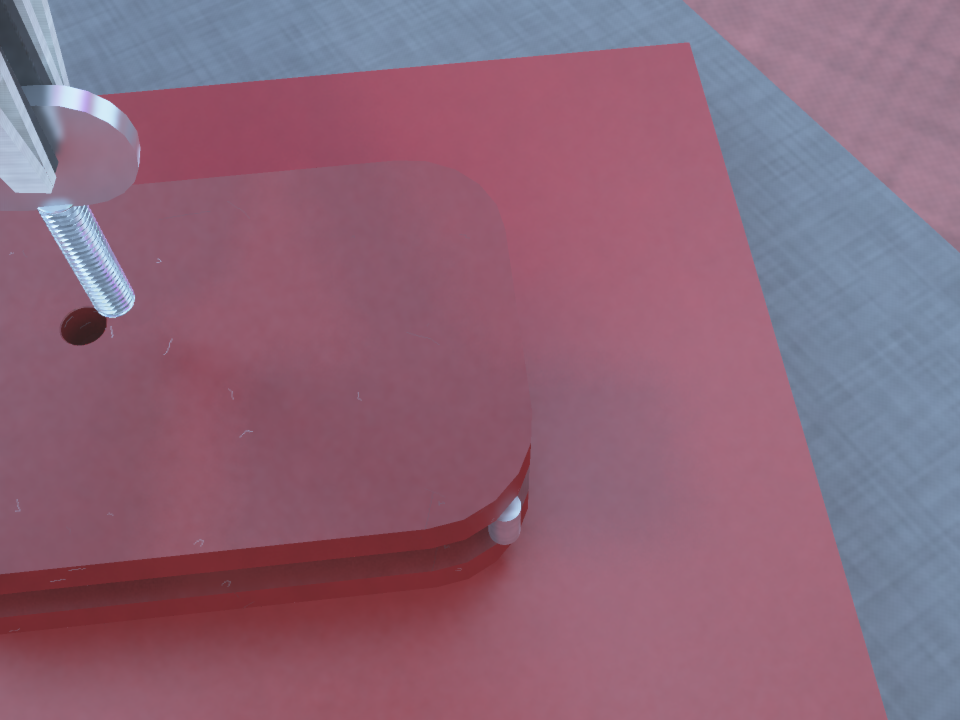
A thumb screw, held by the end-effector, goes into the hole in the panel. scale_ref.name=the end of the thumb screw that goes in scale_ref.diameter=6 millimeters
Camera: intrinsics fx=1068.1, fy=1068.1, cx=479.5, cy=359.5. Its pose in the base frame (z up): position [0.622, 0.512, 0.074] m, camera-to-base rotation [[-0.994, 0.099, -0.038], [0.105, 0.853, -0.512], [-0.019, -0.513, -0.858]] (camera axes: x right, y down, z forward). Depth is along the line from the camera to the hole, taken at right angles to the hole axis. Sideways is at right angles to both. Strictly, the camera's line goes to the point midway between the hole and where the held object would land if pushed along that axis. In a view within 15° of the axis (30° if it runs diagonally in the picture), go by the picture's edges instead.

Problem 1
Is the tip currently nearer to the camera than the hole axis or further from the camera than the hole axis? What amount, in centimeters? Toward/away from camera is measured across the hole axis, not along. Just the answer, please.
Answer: 0.77 cm nearer
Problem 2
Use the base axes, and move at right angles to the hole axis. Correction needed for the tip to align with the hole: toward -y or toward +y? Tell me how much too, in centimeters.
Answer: 0.40 cm -y
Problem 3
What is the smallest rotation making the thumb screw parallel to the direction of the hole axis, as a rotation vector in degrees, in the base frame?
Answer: [0, 0, 0]
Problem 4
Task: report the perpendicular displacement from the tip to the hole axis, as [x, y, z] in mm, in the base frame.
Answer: [8.8, -4.0, 0.0]
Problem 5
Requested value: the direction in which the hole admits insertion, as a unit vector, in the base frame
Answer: [0.00, 0.00, -1.00]
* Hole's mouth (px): [83, 325]
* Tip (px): [115, 302]
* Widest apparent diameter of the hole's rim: 47 px
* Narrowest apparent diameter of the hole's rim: 36 px
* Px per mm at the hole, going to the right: 6.6
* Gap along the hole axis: 1.10 cm
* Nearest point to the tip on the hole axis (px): [58, 285]
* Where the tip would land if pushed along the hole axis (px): [137, 341]
